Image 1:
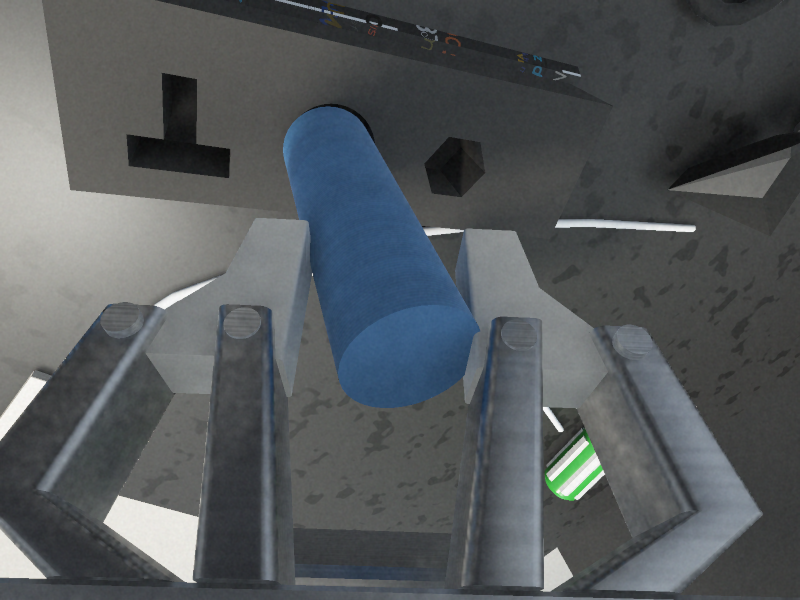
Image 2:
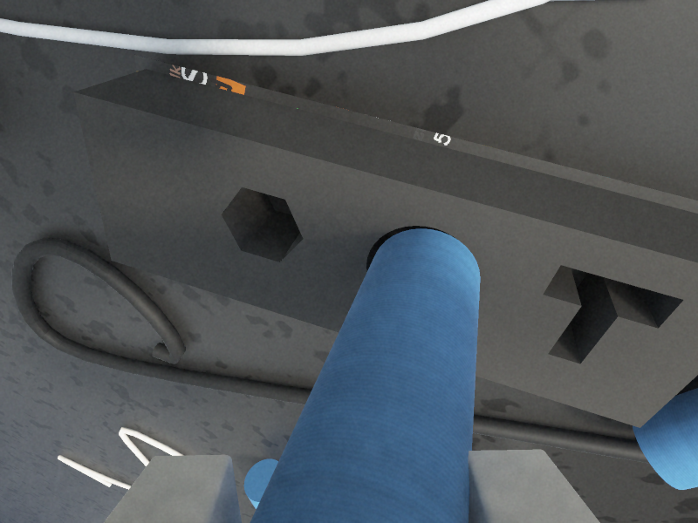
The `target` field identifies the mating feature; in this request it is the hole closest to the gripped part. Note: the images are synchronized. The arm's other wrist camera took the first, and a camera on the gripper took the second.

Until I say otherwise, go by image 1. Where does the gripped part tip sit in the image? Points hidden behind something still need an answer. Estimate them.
(327, 150)
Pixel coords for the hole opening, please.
(331, 149)
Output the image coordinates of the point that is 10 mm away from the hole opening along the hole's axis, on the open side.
(338, 166)
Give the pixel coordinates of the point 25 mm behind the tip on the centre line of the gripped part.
(349, 206)
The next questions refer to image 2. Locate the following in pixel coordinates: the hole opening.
(419, 273)
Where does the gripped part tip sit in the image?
(424, 276)
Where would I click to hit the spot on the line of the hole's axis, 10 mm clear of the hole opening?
(412, 306)
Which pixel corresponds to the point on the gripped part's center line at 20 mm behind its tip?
(406, 347)
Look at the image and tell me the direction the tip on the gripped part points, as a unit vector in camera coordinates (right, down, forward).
[0.28, -0.50, 0.82]
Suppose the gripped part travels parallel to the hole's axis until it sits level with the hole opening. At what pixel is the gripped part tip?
(424, 274)
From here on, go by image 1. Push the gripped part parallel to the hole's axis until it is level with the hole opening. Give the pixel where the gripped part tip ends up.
(327, 149)
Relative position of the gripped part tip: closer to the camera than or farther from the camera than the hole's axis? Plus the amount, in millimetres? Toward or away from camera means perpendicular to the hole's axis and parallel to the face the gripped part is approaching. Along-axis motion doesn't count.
0 mm
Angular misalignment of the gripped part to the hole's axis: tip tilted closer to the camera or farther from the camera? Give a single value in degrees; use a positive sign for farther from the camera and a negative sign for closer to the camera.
-4
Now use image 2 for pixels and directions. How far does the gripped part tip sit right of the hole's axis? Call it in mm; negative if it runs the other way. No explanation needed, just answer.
1
